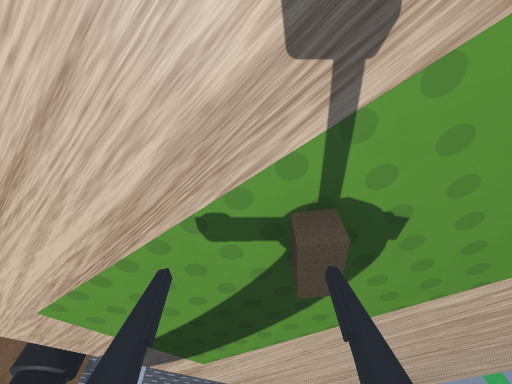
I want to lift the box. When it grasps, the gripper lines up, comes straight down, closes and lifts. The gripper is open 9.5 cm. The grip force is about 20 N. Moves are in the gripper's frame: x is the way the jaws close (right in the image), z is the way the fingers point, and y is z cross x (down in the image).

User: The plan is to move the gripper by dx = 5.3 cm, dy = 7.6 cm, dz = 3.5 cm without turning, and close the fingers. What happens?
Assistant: The fingers miss it, and close on air.

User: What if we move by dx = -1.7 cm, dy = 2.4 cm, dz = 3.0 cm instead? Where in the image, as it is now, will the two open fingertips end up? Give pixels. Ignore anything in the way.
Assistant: (166, 255) and (287, 253)

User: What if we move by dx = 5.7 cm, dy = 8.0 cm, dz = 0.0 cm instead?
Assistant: (260, 324) and (371, 322)

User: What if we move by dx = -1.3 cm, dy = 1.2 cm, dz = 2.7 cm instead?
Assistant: (167, 248) and (295, 247)

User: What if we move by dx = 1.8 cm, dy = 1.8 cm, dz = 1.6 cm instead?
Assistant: (208, 265) and (339, 263)

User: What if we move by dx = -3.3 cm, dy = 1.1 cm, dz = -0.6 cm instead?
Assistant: (117, 291) and (272, 289)
